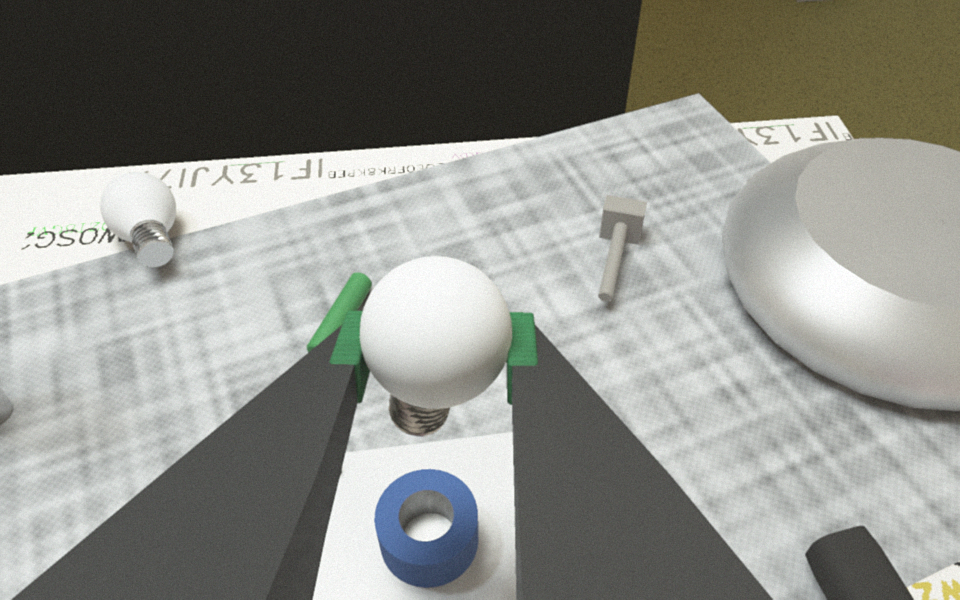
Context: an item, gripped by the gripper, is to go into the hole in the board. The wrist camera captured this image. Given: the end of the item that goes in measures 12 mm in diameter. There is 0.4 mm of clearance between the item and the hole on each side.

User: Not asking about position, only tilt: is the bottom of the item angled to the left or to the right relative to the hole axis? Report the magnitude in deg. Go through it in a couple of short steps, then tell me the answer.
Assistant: Bottom at (418, 410)
30 mm back along its center line: (438, 322)
If it were straight, that would be at (406, 309)
The difference has a component of 30.5 px to the right
At about 6.06 px/mm, that's 30.5 / 6.06 = 5.0 mm
Its tail end leans asin(5.0 / 30) = 10° that way, so its bottom points to the left
=> 10° left
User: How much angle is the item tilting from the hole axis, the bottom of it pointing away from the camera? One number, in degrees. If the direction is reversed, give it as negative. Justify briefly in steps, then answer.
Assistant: Bottom at (418, 410)
30 mm back along its center line: (438, 322)
If it were straight, that would be at (406, 309)
The difference has a component of 13.7 px nearer to the camera
At about 4.6 px/mm, that's 13.7 / 4.6 = 3.0 mm
Its tail end leans asin(3.0 / 30) = 6° that way, so its bottom points further from the camera
=> 6
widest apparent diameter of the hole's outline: 55 px
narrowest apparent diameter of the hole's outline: 50 px
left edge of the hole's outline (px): (398, 518)
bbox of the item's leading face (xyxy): [388, 385, 447, 437]
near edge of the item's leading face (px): (421, 437)
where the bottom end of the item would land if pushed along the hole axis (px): (430, 513)
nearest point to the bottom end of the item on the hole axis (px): (413, 412)
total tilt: 11°
